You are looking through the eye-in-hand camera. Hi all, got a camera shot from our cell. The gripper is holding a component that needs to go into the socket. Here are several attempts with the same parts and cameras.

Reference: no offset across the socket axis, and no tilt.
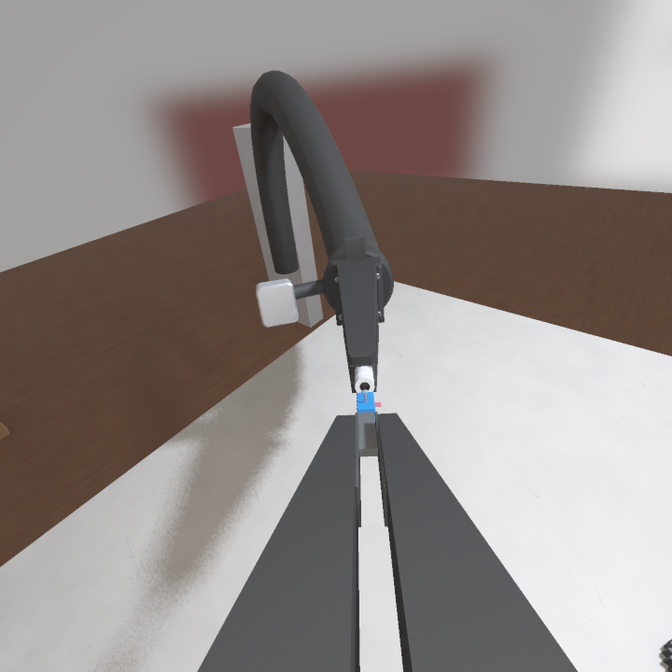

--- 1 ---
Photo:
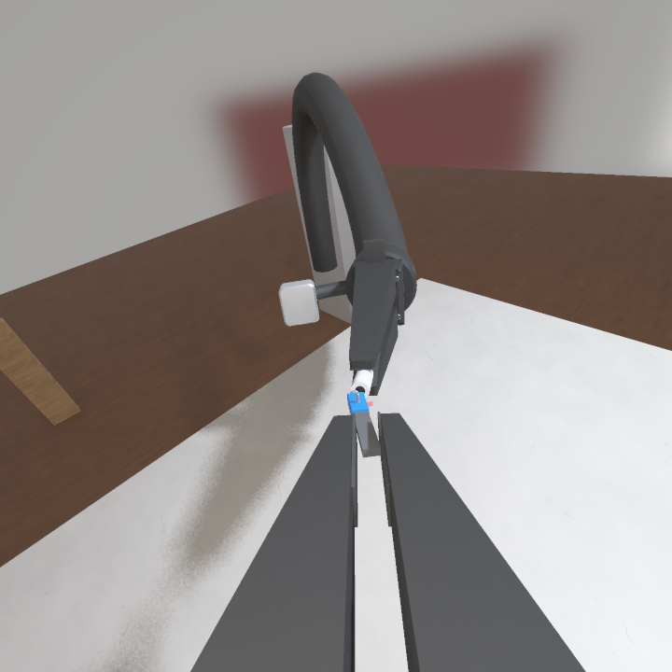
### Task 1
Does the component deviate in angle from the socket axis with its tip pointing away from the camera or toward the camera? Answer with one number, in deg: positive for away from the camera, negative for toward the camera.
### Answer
5
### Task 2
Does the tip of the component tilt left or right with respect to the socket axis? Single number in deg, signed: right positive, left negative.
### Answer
-15
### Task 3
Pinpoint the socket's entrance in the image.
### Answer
(360, 390)

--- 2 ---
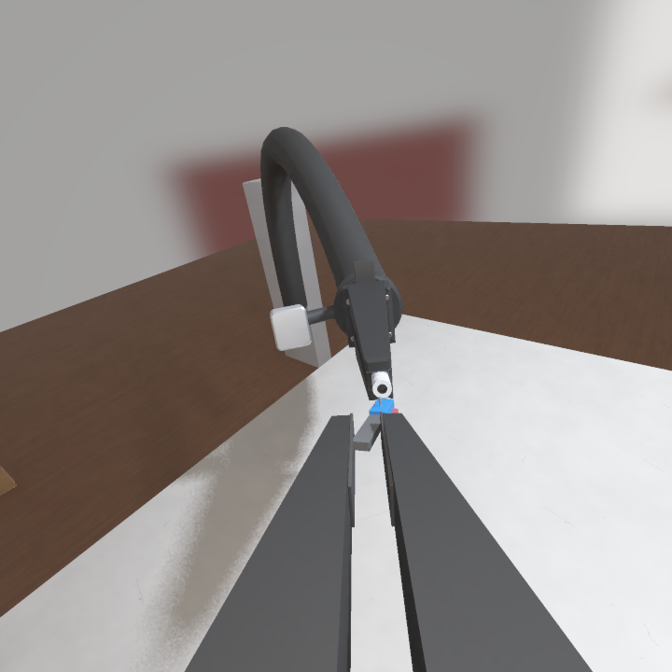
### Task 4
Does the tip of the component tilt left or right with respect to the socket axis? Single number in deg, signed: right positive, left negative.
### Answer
16
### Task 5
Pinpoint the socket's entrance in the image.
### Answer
(382, 389)

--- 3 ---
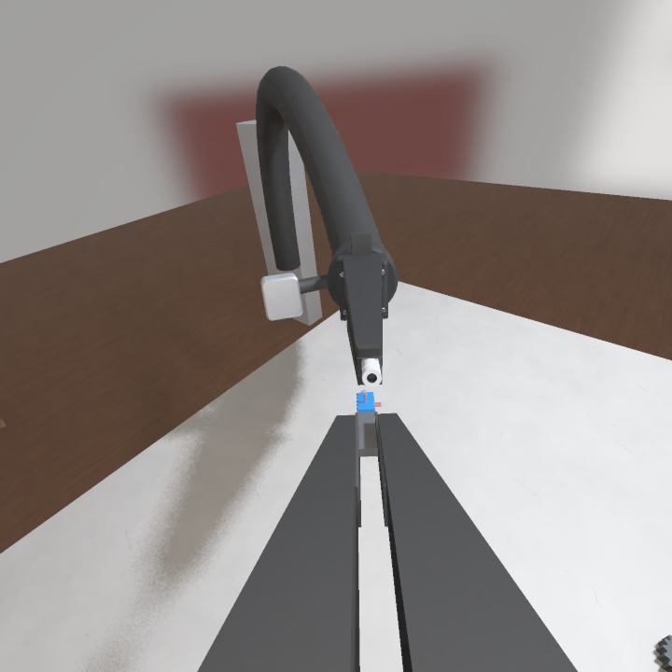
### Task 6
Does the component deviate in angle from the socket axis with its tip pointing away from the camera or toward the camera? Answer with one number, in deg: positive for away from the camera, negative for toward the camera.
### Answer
0
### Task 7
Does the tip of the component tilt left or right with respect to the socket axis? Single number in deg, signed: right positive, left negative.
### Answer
0
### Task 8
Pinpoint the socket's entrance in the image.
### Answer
(371, 378)

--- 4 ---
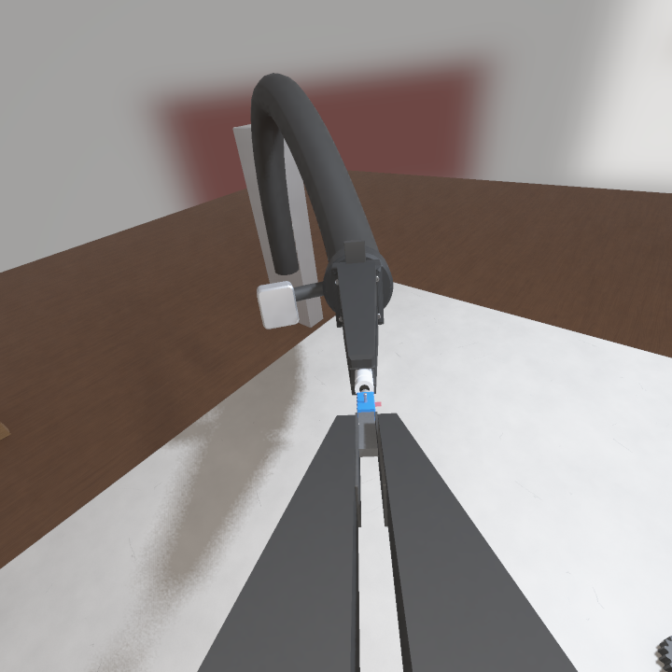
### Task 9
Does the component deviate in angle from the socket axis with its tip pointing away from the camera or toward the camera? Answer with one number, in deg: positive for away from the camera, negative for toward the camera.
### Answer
0
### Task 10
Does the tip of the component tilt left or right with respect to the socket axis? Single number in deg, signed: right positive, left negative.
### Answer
0
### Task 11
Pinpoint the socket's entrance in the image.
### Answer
(364, 389)

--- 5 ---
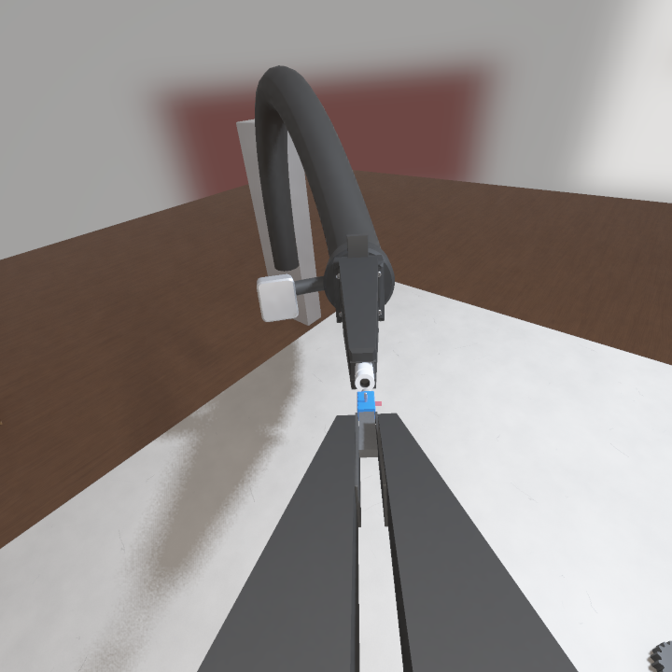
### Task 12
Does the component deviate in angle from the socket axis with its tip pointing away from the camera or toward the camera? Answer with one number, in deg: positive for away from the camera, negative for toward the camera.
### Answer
-1
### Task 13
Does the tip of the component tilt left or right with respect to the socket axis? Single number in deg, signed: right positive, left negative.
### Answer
0
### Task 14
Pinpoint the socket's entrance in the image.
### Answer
(364, 383)

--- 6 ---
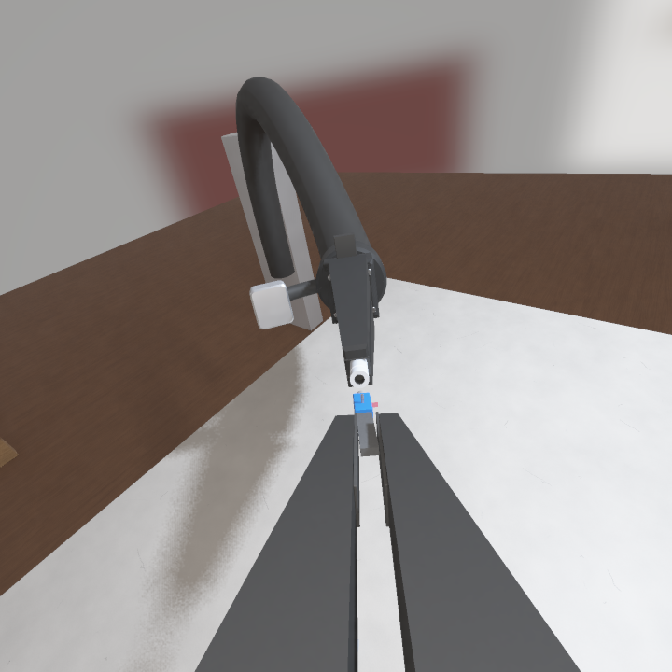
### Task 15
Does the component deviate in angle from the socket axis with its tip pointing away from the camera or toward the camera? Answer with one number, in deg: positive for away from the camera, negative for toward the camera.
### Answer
0
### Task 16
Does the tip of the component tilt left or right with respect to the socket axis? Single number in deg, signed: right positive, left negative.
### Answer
-2
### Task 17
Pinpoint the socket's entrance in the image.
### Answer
(359, 379)

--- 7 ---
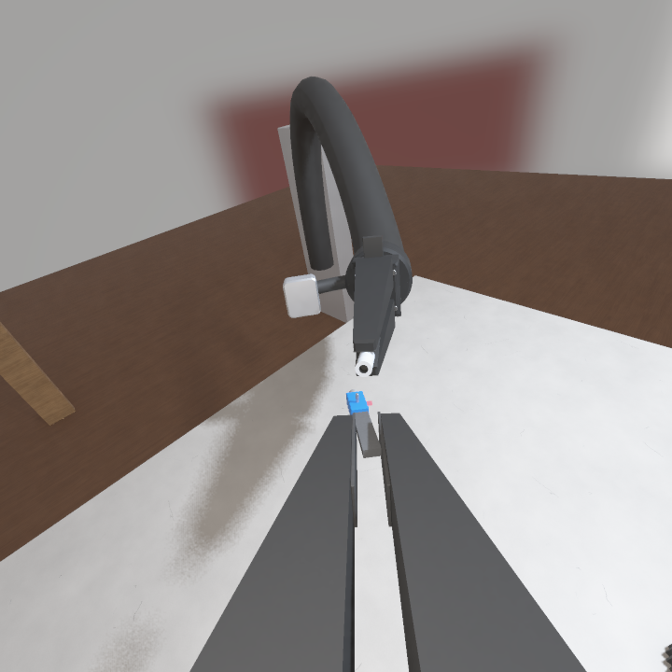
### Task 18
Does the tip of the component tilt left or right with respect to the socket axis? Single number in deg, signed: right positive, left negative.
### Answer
-15
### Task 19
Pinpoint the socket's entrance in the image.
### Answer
(363, 369)
